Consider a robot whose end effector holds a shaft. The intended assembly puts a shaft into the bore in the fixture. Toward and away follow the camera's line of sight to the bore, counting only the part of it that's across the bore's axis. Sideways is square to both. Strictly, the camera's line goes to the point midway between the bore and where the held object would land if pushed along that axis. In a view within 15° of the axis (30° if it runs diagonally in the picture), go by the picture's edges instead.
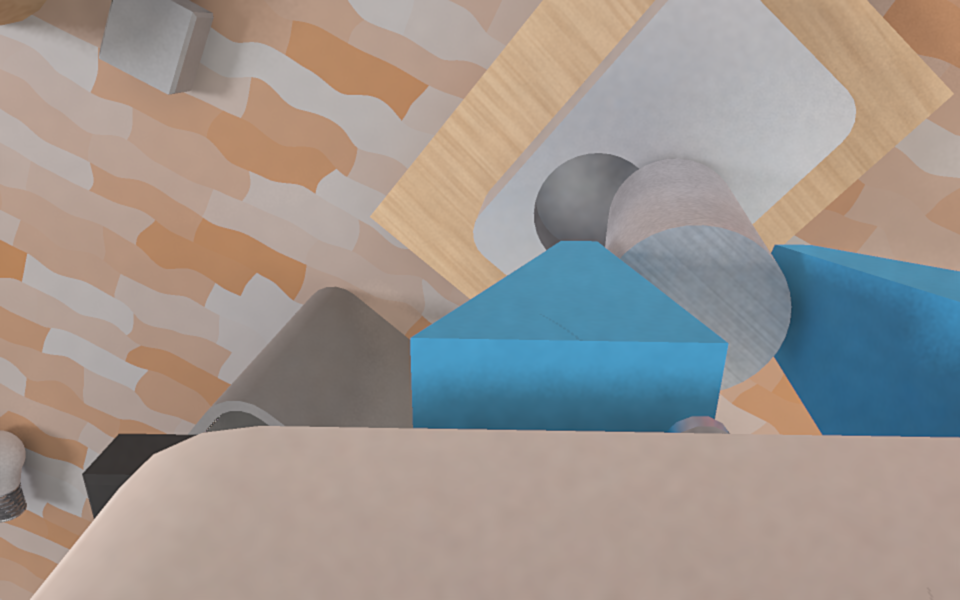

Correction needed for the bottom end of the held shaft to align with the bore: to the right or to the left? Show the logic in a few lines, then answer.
Leading end at (671, 220), bore at (594, 214)
Gap along the axis ≈ 1.6 mm
Pushed straight in, it lands at (669, 218)
Its miss has a component of 67.0 px to the right
Scale that way ≈ 4.74 px/mm
Offset = 67.0 / 4.74 = 14.1 mm
Final answer: left
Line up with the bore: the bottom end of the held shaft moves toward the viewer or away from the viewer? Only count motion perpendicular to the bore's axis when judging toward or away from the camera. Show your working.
Leading end at (671, 220), bore at (594, 214)
Gap along the axis ≈ 1.6 mm
Pushed straight in, it lands at (669, 218)
Its miss has a component of 34.3 px away from the viewer
Scale that way ≈ 4.39 px/mm
Offset = 34.3 / 4.39 = 7.8 mm
Final answer: toward
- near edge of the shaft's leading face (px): (647, 164)
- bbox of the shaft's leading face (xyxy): [608, 158, 736, 278]
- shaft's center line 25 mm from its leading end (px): (679, 257)
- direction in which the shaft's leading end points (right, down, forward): [0.21, -0.38, 0.90]
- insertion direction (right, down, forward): [0.10, -0.38, 0.92]
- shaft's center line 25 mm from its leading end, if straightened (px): (694, 258)
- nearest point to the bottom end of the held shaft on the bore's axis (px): (595, 216)
